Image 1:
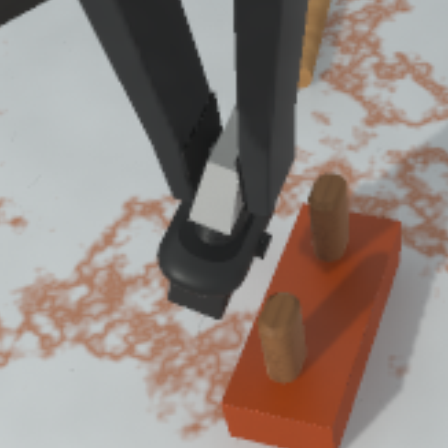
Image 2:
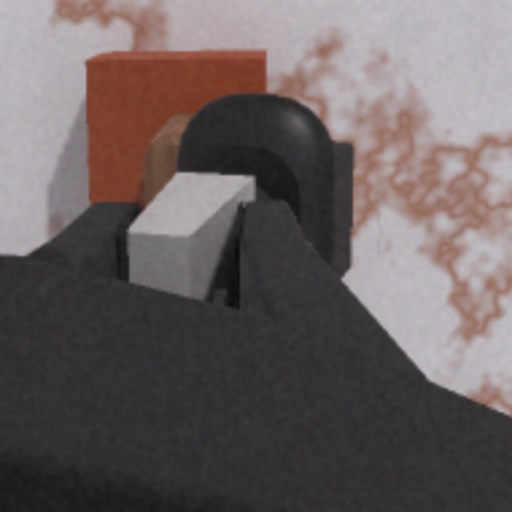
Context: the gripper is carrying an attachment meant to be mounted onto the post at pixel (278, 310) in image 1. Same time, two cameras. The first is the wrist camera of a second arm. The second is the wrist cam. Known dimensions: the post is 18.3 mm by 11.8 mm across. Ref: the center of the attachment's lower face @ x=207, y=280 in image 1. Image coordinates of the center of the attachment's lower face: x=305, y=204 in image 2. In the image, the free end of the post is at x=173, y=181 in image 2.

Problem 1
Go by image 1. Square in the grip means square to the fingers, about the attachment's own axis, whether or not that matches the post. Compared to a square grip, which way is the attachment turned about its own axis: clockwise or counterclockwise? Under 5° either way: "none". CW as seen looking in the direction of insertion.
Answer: none
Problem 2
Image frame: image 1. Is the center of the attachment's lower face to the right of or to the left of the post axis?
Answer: left
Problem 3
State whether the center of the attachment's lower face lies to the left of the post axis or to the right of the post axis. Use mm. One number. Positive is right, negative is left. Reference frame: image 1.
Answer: -20
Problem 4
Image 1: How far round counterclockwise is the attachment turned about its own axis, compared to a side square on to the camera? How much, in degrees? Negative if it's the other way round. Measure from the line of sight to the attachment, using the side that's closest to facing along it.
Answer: -10
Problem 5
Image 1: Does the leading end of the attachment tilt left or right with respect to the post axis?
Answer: left
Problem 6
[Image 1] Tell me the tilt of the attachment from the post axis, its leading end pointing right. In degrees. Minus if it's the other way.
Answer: -15
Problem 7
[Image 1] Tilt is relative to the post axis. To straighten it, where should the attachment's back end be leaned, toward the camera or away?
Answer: It should be leaned away from the camera.
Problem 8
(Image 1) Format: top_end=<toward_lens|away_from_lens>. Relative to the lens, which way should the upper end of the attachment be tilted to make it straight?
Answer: top_end=away_from_lens
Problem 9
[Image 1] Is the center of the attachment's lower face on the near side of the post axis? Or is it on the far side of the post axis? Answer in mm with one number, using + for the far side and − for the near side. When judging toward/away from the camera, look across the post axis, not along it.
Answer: +16
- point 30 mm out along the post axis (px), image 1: x=268, y=250
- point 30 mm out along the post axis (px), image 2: x=155, y=217
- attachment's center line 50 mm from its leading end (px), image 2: x=213, y=274
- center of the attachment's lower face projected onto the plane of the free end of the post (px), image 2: x=305, y=200
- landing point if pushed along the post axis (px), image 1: x=208, y=286
